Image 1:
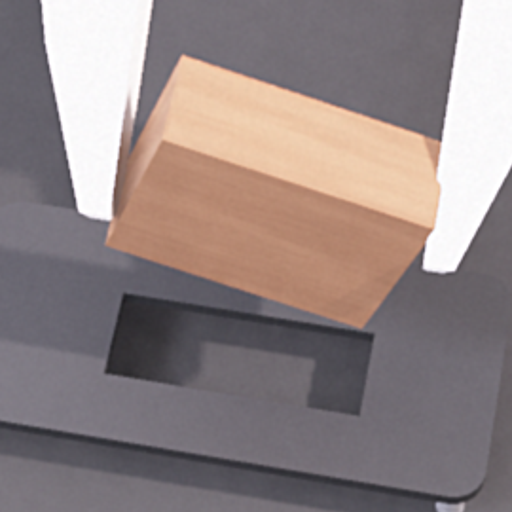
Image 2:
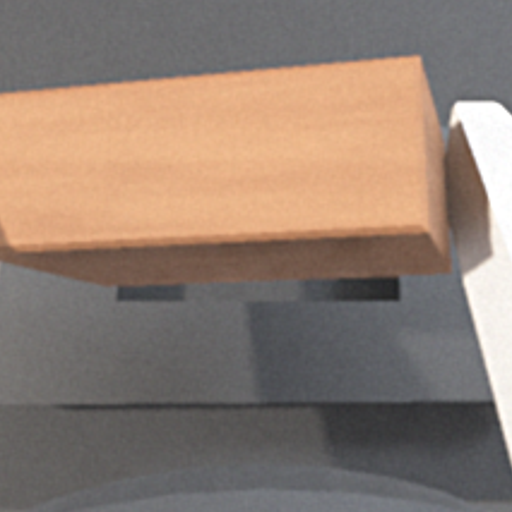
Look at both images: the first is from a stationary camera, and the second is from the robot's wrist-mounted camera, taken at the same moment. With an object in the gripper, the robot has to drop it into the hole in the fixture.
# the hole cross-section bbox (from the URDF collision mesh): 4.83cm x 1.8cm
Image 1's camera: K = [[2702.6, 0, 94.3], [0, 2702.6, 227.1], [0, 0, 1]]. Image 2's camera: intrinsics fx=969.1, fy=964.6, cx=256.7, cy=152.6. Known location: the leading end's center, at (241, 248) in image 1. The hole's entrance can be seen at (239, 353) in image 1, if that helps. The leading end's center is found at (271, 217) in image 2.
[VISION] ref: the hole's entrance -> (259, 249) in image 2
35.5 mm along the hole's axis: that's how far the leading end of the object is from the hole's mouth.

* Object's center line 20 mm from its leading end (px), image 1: (276, 192)
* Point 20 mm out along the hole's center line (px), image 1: (239, 298)
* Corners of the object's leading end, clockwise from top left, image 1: (126, 170), (371, 250), (357, 326), (108, 245)
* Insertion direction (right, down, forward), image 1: [0.04, 0.54, 0.84]
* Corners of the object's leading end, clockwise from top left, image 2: (114, 171), (440, 149), (447, 269), (111, 282)
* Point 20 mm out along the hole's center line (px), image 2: (265, 229)
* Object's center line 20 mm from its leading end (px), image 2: (231, 190)
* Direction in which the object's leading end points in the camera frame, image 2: [0.25, 0.22, 0.94]
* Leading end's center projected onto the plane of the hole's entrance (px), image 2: (258, 255)
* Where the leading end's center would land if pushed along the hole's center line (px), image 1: (241, 348)

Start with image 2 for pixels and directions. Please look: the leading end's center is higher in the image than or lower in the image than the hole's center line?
Lower

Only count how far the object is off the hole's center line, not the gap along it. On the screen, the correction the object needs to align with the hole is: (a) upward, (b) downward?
(a) upward

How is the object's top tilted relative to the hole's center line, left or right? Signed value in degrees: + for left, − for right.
17

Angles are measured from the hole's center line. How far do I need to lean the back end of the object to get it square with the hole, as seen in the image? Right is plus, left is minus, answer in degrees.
17°

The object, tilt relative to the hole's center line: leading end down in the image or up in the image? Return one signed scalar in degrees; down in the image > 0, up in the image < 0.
-1

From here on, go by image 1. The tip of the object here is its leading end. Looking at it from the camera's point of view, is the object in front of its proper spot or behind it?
behind

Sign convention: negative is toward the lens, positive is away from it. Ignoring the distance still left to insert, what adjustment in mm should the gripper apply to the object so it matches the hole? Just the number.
-1.1

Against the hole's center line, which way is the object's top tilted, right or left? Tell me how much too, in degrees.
17° right

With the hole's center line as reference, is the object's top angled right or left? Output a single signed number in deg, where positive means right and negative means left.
17
